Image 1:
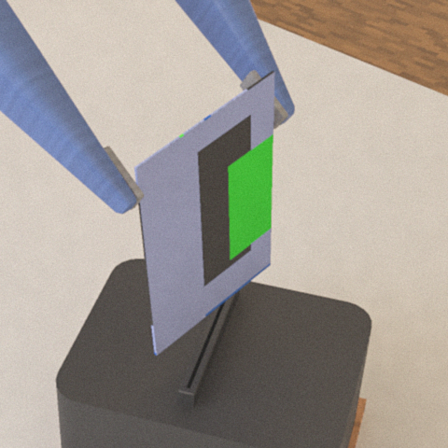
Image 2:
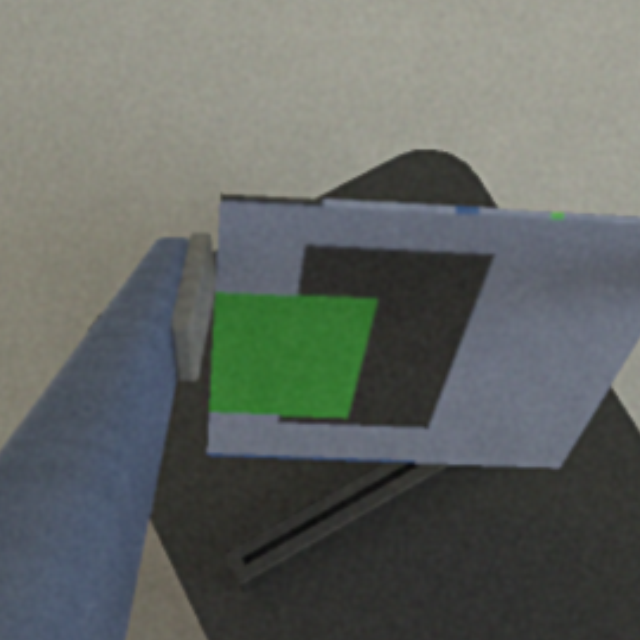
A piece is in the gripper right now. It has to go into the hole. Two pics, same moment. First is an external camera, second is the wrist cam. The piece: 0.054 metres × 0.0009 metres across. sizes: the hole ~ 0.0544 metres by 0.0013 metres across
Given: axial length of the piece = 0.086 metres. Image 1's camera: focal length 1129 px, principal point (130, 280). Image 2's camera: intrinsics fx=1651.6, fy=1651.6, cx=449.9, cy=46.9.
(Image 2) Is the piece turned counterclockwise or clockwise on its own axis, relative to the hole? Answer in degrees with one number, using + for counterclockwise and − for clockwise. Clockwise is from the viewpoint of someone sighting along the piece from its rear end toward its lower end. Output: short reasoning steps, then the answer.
Across its lower end, its midline runs from (217, 453) to (550, 465)
Matched to the hole, that would run from (234, 537) to (526, 386)
So it's rolled about 29° clockwise
=> -29
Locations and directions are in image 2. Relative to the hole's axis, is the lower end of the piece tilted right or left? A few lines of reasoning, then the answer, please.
Lower end at (385, 459)
50 mm back along its center line: (427, 335)
If it were straight, that would be at (368, 358)
The difference has a component of 58.7 px right
At about 7.88 px/mm, that's 58.7 / 7.88 = 7.4 mm
Its rear end leans asin(7.4 / 50) = 9° that way, so its lower end points left
=> Left
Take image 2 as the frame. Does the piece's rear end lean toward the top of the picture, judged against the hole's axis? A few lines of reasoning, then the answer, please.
Lower end at (385, 459)
50 mm back along its center line: (427, 335)
If it were straight, that would be at (368, 358)
The difference has a component of 24.4 px toward the top of the picture
At about 7.61 px/mm, that's 24.4 / 7.61 = 3.2 mm
Its rear end leans asin(3.2 / 50) = 4° that way, so its lower end points toward the bottom of the picture
=> Yes
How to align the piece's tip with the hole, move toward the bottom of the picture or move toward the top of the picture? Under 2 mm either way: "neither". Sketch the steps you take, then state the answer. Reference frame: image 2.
Lower end at (385, 459), hole at (397, 473)
Gap along the axis ≈ 10.0 mm
Pushed straight in, it lands at (388, 475)
Its miss has a component of 1.8 px toward the bottom of the picture
Scale that way ≈ 6.33 px/mm
Offset = 1.8 / 6.33 = 0.3 mm
=> neither
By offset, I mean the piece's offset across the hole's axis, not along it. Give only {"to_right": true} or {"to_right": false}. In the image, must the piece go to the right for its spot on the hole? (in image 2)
{"to_right": true}
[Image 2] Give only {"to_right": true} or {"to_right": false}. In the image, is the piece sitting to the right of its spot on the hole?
{"to_right": false}
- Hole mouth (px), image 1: (210, 332)
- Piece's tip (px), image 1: (214, 308)
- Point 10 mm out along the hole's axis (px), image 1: (211, 311)
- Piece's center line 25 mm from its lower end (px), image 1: (212, 260)
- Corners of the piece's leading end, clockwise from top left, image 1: (157, 352), (265, 266), (267, 267), (159, 353)
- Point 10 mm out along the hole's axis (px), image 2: (394, 457)
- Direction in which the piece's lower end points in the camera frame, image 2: [-0.14, 0.53, 0.84]
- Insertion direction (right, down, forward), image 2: [0.01, 0.48, 0.88]
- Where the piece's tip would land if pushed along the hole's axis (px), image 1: (213, 330)
